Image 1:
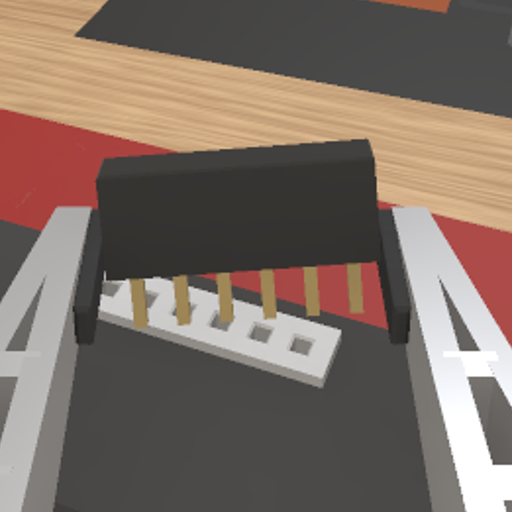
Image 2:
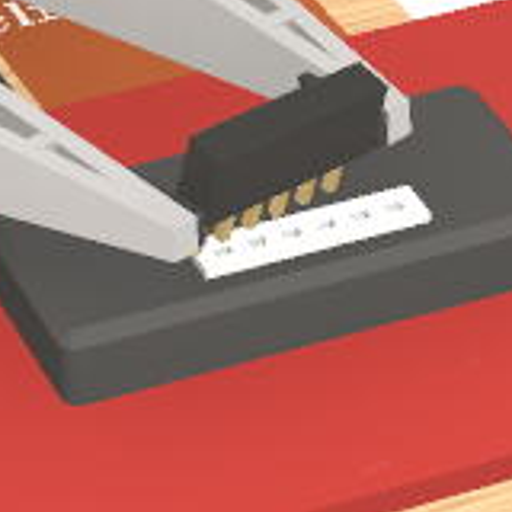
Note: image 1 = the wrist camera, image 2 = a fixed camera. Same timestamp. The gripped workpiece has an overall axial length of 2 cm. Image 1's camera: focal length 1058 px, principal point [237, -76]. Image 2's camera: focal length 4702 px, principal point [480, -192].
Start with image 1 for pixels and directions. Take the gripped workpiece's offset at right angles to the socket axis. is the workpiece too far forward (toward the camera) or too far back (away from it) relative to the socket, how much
too far forward, 3.1 mm
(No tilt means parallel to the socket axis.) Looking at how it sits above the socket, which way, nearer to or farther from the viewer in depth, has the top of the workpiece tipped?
Away from the viewer
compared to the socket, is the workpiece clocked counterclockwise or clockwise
counterclockwise
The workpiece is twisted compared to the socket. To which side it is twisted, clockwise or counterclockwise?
Counterclockwise
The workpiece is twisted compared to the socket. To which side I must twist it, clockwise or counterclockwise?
Clockwise
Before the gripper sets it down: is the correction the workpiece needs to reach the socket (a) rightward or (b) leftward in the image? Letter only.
b
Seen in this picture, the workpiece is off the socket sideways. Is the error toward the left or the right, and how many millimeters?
Toward the right, 5.6 mm
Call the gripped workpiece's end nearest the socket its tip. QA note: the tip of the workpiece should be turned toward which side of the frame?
Left
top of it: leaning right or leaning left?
left
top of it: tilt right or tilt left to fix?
right
